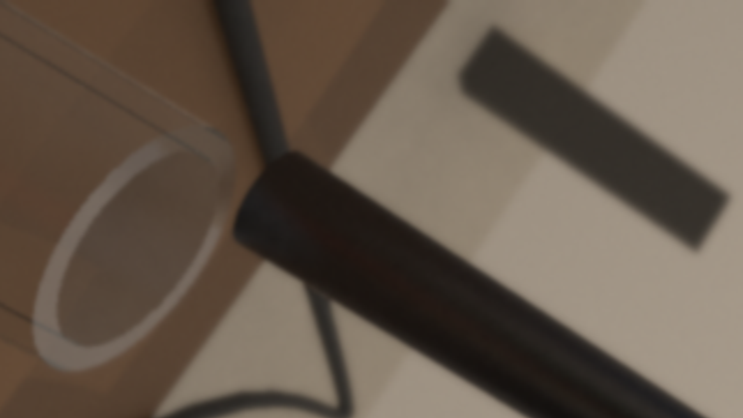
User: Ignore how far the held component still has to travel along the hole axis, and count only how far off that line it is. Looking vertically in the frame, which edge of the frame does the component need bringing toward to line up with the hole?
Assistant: The bottom edge

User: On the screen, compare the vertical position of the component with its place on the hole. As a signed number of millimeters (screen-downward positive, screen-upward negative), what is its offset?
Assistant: -7.3 mm

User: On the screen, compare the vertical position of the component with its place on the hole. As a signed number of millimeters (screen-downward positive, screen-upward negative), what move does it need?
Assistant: +7.3 mm

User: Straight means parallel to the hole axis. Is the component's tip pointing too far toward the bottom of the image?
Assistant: No

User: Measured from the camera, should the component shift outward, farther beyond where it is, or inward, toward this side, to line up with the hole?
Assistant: Inward

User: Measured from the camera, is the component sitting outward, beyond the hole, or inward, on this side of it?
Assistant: Outward

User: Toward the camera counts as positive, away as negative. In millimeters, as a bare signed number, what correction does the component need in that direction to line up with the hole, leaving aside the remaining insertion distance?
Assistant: 7.5
